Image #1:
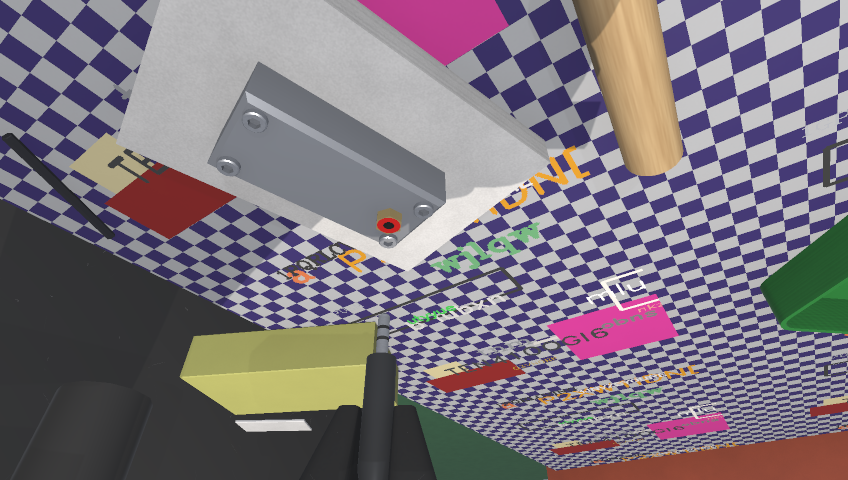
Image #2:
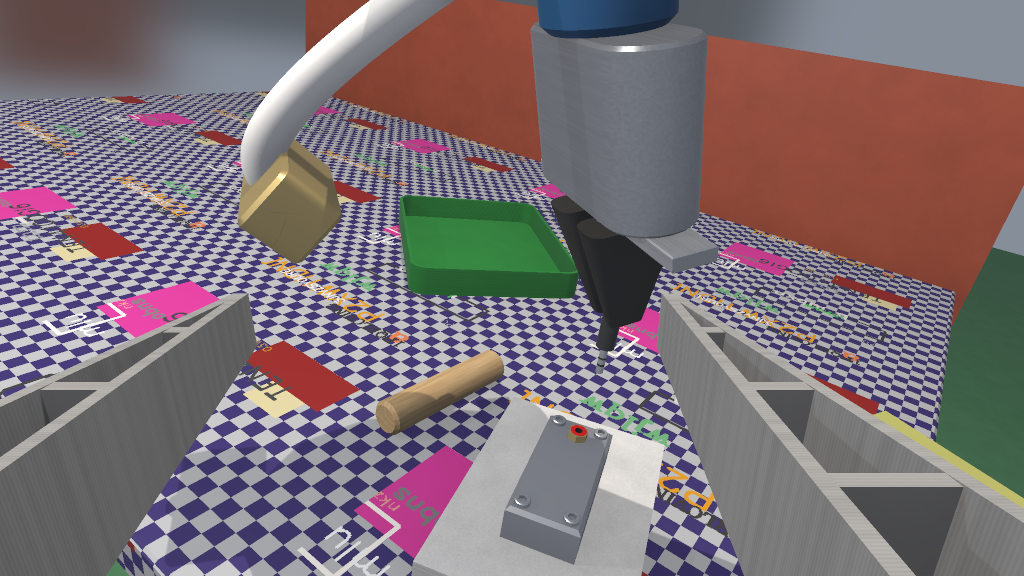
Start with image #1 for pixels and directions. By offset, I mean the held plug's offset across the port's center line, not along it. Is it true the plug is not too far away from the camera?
No

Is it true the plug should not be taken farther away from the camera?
Yes
